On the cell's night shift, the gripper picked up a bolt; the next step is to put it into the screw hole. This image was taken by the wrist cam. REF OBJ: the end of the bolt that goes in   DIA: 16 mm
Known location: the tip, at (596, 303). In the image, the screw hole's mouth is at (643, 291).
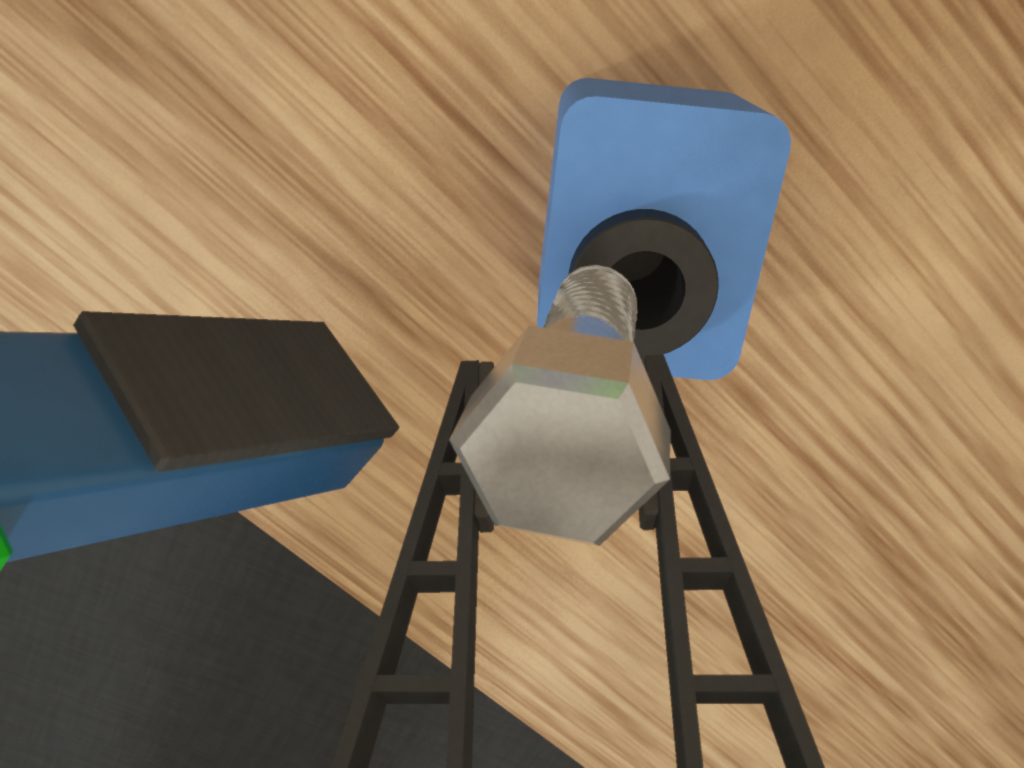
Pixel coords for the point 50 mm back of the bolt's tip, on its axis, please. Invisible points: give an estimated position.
(564, 431)

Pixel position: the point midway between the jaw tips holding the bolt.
(561, 369)

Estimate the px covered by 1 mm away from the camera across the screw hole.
4.6

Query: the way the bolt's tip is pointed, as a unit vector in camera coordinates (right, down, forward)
[0.19, -0.43, 0.88]

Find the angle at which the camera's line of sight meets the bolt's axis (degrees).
21 degrees

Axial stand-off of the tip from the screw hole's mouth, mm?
10.5 mm

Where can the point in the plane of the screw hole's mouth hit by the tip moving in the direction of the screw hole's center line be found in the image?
(593, 284)

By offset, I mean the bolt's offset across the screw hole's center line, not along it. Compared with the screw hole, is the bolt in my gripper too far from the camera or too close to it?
It's too close to the camera.

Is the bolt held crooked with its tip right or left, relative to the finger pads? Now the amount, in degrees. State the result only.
right, 8 degrees

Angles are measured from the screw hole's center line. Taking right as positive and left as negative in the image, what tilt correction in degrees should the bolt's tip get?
-8°

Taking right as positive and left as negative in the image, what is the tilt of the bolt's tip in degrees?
8°

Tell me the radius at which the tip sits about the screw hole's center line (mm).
10.3 mm
